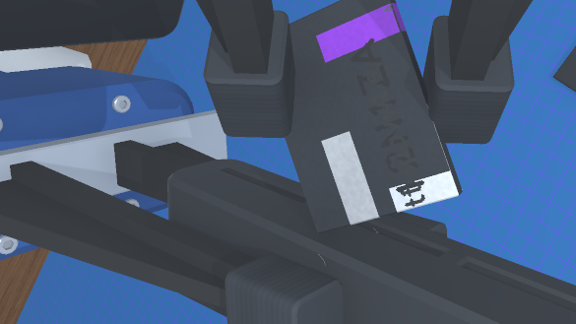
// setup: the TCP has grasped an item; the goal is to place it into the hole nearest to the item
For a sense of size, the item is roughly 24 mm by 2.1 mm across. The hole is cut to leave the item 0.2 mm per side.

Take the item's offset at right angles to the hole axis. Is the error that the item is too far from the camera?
No
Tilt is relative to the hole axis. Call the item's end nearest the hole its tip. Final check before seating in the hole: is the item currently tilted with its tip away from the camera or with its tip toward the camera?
It is tilted with its tip 15° toward the camera.
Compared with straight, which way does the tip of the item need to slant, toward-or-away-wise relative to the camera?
Away from the camera
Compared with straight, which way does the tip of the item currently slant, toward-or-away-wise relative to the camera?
Toward the camera
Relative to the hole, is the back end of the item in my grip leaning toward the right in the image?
No
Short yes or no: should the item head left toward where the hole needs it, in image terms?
Yes
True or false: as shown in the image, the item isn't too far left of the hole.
True
